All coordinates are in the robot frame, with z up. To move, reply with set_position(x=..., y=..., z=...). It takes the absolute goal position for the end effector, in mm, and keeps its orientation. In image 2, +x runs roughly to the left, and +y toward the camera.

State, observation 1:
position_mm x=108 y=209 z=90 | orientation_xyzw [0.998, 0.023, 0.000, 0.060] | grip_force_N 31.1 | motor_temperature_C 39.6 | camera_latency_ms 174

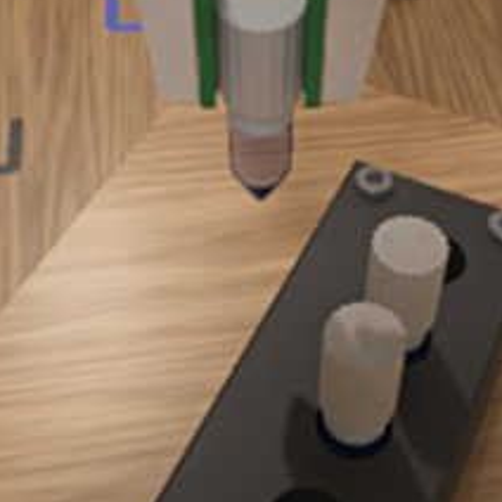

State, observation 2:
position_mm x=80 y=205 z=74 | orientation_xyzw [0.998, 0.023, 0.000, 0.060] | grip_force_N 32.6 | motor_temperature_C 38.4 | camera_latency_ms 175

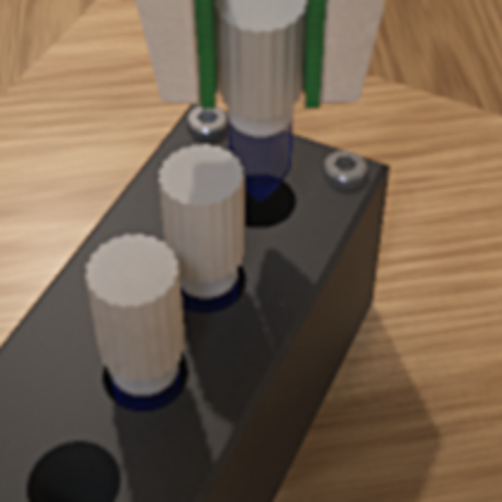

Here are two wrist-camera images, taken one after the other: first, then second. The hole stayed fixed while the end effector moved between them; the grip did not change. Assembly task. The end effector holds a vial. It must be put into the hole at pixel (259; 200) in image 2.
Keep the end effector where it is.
set_position(x=80, y=205, z=74)
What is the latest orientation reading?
[0.998, 0.023, 0.000, 0.060]
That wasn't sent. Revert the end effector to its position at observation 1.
set_position(x=108, y=209, z=90)
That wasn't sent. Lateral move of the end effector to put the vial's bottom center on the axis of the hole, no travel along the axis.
set_position(x=80, y=200, z=74)
